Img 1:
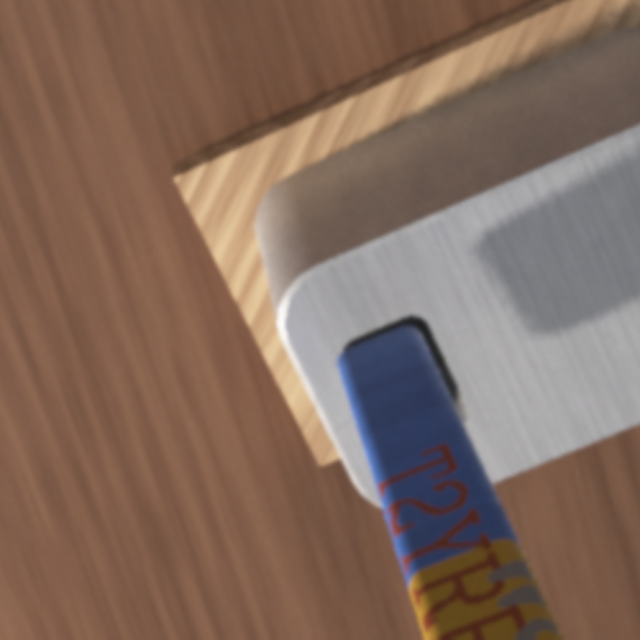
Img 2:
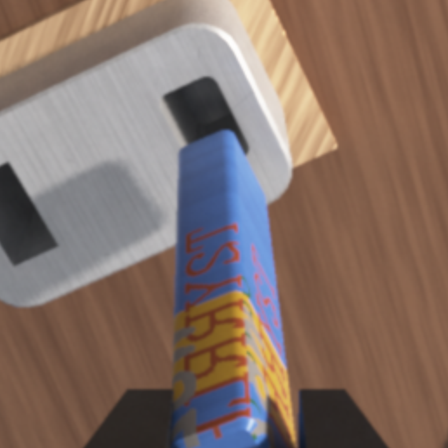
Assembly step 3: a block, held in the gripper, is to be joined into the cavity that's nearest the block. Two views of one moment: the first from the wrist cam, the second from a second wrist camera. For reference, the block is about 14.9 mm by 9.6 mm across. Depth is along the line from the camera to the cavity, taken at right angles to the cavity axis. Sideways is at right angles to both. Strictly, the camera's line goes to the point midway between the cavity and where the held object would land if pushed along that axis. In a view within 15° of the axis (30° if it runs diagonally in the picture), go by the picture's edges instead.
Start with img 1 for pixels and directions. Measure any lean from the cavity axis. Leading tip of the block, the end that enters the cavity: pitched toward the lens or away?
Away
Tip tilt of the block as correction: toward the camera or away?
As correction, the tip should be tilted 5° toward the camera.
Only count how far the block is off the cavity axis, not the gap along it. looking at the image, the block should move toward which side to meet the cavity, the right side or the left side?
the right side
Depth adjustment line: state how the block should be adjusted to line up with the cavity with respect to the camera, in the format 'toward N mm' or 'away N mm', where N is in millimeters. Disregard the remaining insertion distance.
away 5 mm
